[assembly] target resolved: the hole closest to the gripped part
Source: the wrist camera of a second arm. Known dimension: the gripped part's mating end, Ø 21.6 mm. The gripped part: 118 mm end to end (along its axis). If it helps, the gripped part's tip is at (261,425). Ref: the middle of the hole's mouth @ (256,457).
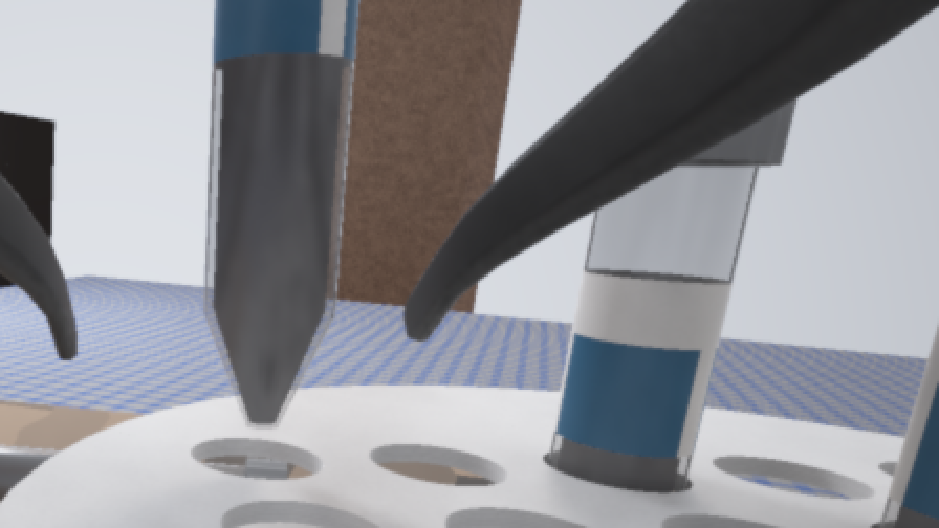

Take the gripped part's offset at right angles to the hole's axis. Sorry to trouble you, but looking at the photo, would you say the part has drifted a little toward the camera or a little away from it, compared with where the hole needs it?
toward
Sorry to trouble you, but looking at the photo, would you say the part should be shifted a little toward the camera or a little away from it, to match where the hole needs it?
away
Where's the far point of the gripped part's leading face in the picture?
(262,421)
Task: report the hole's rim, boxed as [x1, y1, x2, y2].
[190, 437, 322, 479]
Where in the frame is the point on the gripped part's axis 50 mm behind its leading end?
(278,121)
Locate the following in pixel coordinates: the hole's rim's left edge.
(191,450)
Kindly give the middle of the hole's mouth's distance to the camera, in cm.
15.2 cm
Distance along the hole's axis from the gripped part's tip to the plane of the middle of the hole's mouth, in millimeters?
7.0 mm
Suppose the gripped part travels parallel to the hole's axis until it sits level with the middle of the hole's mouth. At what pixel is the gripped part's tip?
(258,464)
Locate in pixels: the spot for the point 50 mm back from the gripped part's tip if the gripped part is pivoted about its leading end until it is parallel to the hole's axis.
(291,121)
